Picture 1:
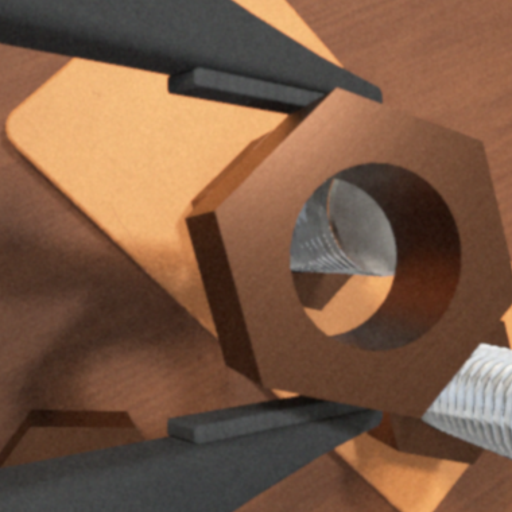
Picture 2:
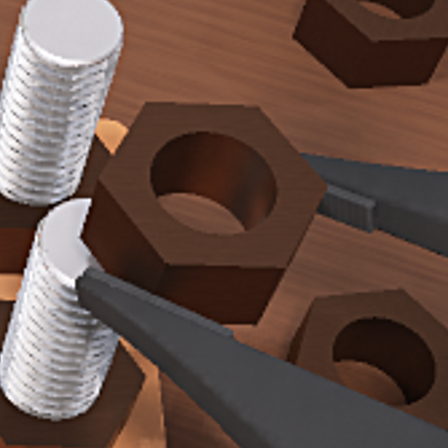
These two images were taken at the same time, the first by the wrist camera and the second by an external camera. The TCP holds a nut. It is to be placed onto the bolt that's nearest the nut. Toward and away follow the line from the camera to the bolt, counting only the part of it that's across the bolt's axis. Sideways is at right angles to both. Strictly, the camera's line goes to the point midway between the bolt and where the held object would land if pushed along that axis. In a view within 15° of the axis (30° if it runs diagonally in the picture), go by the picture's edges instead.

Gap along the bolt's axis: 8.9 mm
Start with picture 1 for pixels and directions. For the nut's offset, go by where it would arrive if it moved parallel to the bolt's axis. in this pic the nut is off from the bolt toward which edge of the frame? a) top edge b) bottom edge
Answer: b
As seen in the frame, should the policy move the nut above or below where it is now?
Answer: Above
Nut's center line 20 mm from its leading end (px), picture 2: (213, 183)
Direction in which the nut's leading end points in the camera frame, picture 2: [-0.04, 0.56, 0.83]
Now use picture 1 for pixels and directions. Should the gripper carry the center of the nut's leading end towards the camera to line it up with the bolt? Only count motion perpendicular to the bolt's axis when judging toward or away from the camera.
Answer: No
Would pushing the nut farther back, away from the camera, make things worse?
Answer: No
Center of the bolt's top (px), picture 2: (94, 241)
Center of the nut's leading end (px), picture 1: (324, 256)
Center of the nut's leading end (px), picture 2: (189, 242)
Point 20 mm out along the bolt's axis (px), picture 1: (450, 201)
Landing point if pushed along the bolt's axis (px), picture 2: (179, 267)
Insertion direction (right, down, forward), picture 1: [-0.38, 0.00, 0.93]
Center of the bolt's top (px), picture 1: (392, 208)
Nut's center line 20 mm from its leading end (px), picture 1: (378, 256)
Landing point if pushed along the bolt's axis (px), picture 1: (305, 256)
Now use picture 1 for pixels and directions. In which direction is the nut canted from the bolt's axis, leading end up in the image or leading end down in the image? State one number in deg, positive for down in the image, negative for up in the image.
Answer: 0
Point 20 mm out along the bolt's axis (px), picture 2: (114, 184)
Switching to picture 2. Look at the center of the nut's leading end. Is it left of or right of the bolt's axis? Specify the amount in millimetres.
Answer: Right, 17.7 mm
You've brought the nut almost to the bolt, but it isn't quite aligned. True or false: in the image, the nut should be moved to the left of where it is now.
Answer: True
